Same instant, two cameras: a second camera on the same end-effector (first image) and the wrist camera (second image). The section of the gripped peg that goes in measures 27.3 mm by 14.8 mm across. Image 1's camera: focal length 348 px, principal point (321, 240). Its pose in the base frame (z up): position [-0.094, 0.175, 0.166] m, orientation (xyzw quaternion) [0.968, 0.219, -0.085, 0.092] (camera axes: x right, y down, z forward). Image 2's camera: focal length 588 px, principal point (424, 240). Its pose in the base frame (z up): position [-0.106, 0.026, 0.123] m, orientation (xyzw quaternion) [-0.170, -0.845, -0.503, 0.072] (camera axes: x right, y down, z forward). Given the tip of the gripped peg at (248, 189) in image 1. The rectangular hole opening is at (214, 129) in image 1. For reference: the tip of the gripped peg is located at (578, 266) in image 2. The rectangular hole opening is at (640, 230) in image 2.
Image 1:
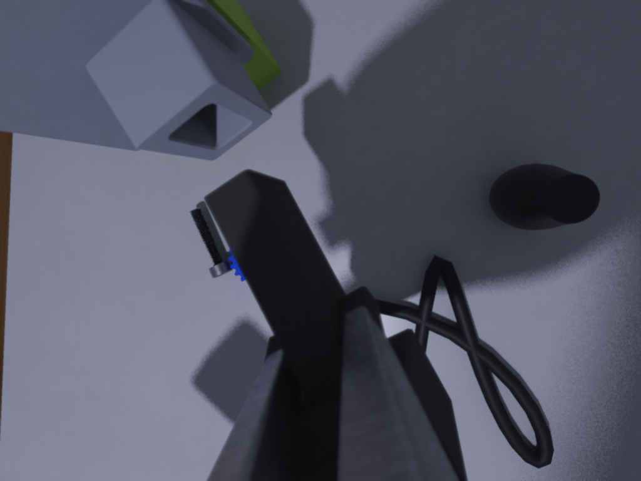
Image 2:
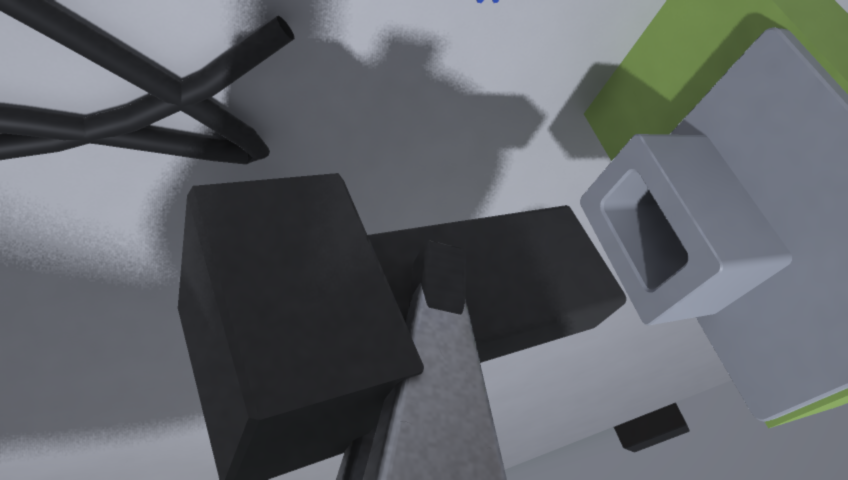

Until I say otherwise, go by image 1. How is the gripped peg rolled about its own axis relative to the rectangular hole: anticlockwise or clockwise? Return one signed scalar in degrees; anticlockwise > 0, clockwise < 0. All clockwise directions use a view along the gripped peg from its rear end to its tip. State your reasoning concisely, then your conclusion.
Across its tip, its midline runs from (228, 202) to (269, 175)
Matched to the rectangular hole, that would run from (228, 202) to (269, 175)
So it's rolled about 0°
Final answer: 0

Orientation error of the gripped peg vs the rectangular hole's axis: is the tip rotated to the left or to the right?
right

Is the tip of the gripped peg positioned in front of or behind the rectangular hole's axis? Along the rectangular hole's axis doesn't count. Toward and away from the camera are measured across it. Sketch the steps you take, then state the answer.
Image 1: tip at (248, 189), rectangular hole at (214, 129)
Image 2: tip at (578, 266), rectangular hole at (640, 230)
Let g be the gap along the axis, d the offset away from image 1's camera, and s the offset to the right in image 1
s ≈ -0.7 mm
In image 1 it looks 18.2 mm out along the axis: 0.92 g + 0.38 d = 18.2
In image 2 it looks 7.4 mm across the axis (down is positive): -0.98 d + 0.2 s = 7.4
Solving: g = 23.0 mm, d = -7.7 mm
Final answer: in front

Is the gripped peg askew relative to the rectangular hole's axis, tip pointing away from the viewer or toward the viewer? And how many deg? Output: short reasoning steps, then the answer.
If it were straight, the gripped peg would be seen about 77° from end-on
It's seen about 72° from end-on
Its rear end leans 77 - 72 = 5° toward the viewer, so its tip points away from the viewer
Final answer: 5 degrees away
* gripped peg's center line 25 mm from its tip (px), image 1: (288, 265)
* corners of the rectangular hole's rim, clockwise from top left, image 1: (167, 138), (210, 103), (252, 123), (217, 149)
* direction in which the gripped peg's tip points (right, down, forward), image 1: [-0.47, -0.88, 0.09]
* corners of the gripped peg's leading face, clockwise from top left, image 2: (567, 202), (629, 300), (590, 331), (536, 237)
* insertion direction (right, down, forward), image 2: [0.90, -0.07, 0.43]
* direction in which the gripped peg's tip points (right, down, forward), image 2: [0.85, -0.14, 0.51]
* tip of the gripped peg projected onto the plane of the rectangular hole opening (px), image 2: (649, 258)
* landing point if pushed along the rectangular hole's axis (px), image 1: (206, 121)

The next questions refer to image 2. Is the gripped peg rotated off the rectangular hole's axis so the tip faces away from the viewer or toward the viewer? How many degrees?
5 degrees away

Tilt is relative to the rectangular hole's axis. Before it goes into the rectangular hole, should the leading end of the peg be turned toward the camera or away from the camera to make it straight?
toward
